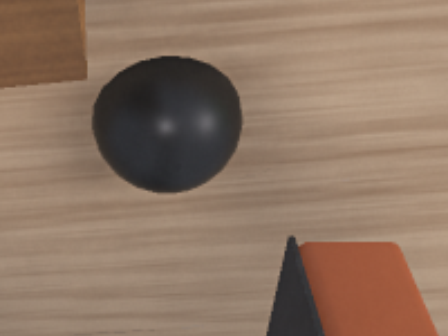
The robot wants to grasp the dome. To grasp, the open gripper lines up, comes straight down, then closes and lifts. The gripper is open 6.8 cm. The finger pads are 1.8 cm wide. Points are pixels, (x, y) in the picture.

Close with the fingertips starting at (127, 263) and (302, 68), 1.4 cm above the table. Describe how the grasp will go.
It slips out of the fingers as they lift.
